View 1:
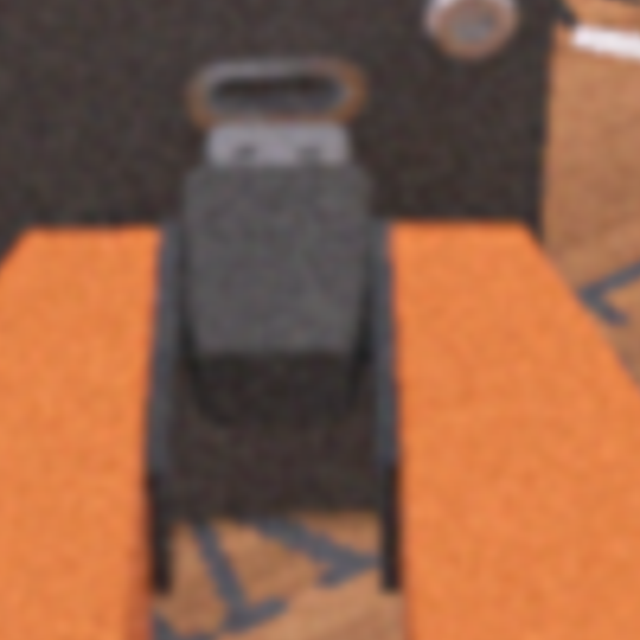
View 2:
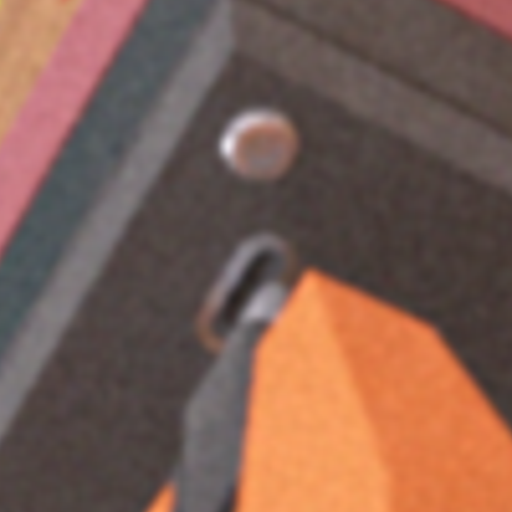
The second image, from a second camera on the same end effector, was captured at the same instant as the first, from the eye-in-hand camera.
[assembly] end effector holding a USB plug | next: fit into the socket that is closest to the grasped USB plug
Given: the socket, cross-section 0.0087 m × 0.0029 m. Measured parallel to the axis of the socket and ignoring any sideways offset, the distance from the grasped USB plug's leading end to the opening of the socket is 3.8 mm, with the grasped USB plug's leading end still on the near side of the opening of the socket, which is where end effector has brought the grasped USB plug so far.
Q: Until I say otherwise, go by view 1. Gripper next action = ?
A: Tilt the USB plug's tail end 5.8 deg to the right, pivoting on its tip. Move the USB plug 0.7 mm nearer to the camera. Then slide it straight in.
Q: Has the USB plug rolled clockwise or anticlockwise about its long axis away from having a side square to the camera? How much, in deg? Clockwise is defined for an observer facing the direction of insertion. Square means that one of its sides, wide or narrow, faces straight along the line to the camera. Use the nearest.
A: Anticlockwise, 1.7 deg
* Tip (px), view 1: (277, 140)
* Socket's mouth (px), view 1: (276, 95)
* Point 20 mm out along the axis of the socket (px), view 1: (311, 288)
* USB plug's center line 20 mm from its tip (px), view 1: (275, 341)
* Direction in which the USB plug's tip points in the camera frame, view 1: [-0.01, -0.54, 0.84]
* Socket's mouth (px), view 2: (247, 295)
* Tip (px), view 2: (256, 325)
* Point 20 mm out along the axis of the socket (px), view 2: (258, 429)
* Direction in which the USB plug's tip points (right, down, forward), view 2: [-0.01, -0.54, 0.84]
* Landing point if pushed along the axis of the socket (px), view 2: (254, 302)
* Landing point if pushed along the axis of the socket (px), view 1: (271, 106)
